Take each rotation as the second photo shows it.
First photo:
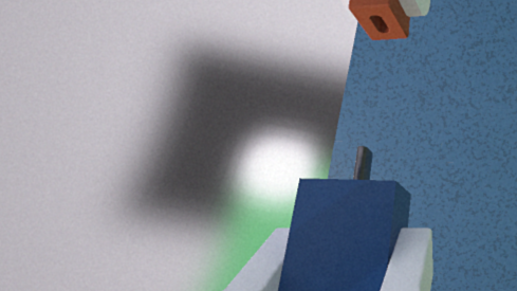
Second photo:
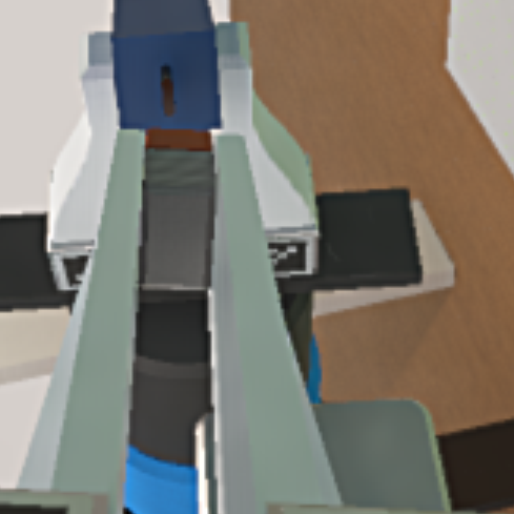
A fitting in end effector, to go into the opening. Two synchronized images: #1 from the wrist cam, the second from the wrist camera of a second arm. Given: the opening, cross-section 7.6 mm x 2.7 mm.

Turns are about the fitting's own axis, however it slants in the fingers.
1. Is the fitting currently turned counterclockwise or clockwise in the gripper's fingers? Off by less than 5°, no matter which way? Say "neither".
neither
